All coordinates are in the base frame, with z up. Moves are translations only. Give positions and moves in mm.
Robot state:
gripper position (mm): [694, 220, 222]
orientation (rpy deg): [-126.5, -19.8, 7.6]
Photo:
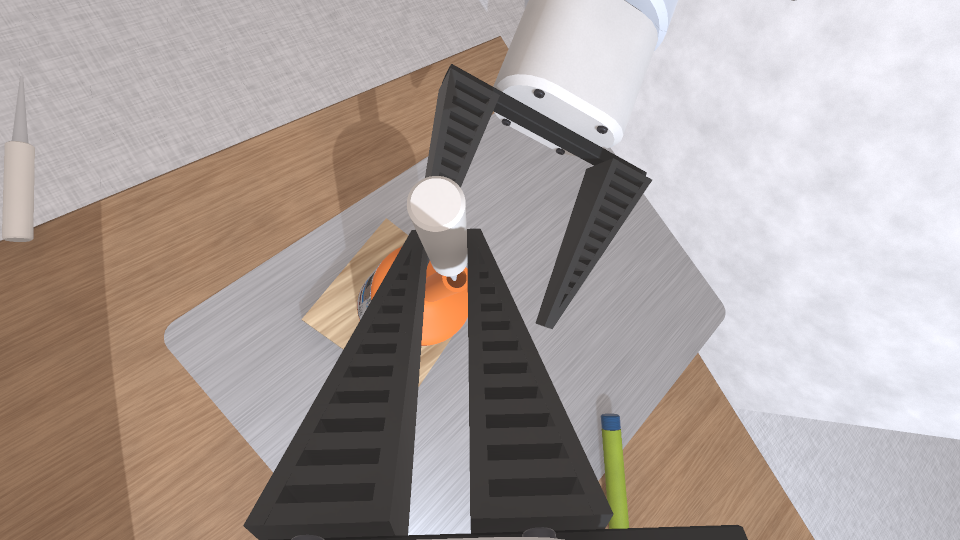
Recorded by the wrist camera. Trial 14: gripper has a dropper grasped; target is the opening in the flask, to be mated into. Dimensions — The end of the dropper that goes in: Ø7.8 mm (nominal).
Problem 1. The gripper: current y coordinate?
220 mm

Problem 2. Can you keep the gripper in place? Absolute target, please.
[694, 220, 222]
